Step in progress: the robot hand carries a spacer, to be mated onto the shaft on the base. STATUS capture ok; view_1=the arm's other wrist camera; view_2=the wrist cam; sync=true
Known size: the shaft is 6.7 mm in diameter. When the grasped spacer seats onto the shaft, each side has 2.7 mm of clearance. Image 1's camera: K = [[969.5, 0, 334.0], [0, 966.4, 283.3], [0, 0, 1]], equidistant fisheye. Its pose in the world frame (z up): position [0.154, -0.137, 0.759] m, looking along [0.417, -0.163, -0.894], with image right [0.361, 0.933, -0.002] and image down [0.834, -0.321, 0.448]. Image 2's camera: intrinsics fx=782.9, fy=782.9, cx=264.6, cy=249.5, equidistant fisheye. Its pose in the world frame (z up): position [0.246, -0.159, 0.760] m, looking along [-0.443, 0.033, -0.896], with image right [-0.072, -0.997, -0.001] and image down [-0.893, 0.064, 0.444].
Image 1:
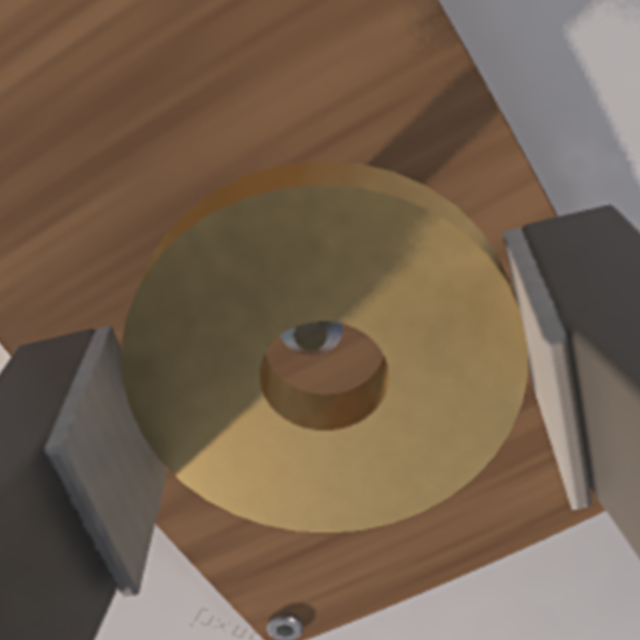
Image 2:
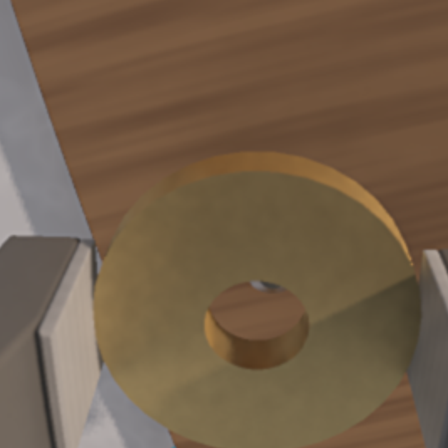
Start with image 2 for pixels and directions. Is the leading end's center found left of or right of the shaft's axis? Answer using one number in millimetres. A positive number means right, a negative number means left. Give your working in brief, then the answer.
Leading end at (257, 298), shaft at (272, 276)
Gap along the axis ≈ 4.0 mm
Pushed straight on, it lands at (257, 283)
Its miss has a component of 15.0 px left
Scale that way ≈ 7.91 px/mm
Offset = 15.0 / 7.91 = 1.9 mm
Answer: -1.9
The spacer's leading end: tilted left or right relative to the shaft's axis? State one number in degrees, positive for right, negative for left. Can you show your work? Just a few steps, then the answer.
Leading end at (257, 298)
10 mm back along its center line: (256, 343)
If it were straight, that would be at (256, 343)
The difference has a component of 0.1 px left
At about 8.99 px/mm, that's 0.1 / 8.99 = 0.0 mm
Its back end leans asin(0.0 / 10) = 0° that way
Answer: 0
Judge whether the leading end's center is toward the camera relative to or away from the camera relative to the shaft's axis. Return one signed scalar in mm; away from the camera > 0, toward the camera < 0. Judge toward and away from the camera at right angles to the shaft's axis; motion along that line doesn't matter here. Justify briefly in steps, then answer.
Image 2: leading end at (257, 298), shaft at (272, 276)
Image 1: leading end at (325, 343), shaft at (310, 335)
Let g be the gap along the axis, d the offset away from image 2's camera, and s the offset to the right in image 2
s ≈ -1.9 mm
In image 2 it looks 2.7 mm out along the axis: 0.47 g + 0.88 d + 0.02 s = 2.7
In image 1 it looks 0.7 mm out along the axis: 0.5 g - 0.82 d + 0.3 s = 0.7
Solving: g = 4.1 mm, d = 0.9 mm
Answer: 0.9
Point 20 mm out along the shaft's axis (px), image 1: (305, 451)
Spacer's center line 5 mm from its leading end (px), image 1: (324, 369)
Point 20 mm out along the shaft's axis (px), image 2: (274, 367)
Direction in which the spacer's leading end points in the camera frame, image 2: [0.00, -0.45, 0.90]
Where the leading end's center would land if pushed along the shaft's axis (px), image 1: (325, 323)
